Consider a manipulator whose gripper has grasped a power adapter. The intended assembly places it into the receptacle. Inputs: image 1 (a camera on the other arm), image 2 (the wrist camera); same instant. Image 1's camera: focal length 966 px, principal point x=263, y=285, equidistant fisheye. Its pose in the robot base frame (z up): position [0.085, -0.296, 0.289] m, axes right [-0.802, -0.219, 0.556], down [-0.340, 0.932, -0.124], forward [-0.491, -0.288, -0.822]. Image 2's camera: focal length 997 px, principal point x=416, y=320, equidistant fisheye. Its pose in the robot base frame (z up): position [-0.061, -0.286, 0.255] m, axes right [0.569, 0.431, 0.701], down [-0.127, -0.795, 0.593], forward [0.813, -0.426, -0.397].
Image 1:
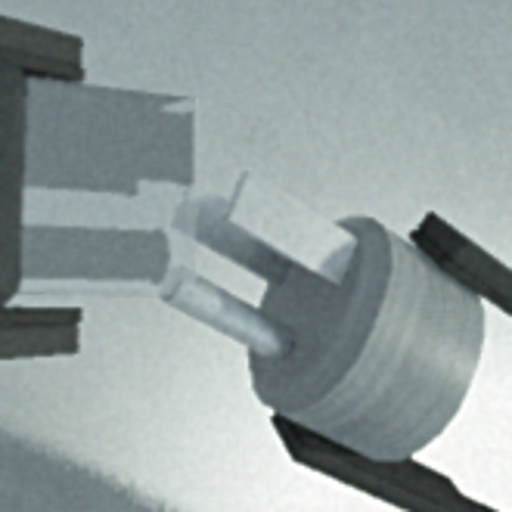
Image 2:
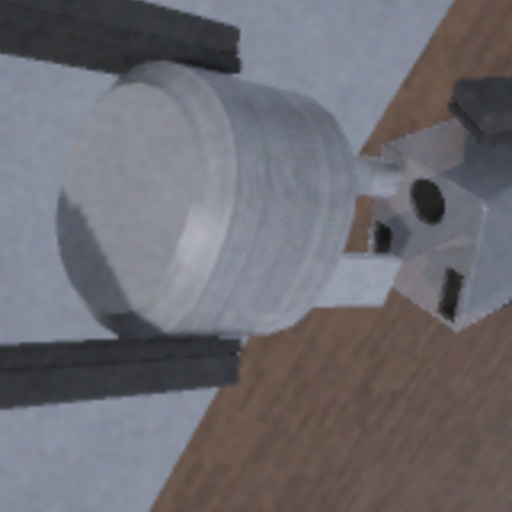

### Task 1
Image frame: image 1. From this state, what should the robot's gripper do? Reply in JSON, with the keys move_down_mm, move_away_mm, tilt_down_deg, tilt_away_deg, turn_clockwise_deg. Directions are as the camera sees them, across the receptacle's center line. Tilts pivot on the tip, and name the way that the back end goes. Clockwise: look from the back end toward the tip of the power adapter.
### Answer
{"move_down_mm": -3.6, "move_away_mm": -3.4, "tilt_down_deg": -25, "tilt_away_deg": 3, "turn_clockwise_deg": 0}
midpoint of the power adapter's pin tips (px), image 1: x=188, y=236
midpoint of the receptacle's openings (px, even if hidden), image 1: x=157, y=202
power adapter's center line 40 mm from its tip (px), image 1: x=420, y=371
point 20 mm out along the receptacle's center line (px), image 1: x=305, y=213
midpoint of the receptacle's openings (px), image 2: x=420, y=239
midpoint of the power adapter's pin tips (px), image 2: x=369, y=220
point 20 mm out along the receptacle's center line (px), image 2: x=306, y=295
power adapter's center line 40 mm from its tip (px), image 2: x=126, y=199
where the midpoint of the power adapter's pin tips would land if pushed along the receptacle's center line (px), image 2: x=403, y=206
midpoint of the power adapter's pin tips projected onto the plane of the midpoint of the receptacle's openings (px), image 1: x=141, y=234

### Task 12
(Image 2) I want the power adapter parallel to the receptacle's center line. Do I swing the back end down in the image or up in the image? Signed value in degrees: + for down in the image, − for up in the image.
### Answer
17

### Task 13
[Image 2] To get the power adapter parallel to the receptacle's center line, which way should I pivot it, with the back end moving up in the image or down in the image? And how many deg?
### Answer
down, 17°

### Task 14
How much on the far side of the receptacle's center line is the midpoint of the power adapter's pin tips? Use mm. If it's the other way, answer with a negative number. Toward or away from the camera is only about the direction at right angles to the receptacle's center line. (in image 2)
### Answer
0

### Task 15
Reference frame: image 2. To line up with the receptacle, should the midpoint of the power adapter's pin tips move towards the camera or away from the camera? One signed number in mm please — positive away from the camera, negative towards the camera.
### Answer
0

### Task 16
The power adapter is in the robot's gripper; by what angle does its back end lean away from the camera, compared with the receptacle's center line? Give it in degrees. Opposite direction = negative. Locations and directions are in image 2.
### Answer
-19

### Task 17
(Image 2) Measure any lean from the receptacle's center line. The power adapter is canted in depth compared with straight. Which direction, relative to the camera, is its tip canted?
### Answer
Away from the camera

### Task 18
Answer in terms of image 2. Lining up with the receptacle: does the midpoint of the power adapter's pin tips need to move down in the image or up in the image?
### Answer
down

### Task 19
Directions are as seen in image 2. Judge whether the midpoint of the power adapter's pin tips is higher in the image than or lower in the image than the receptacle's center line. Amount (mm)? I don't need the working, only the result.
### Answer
higher, 5 mm
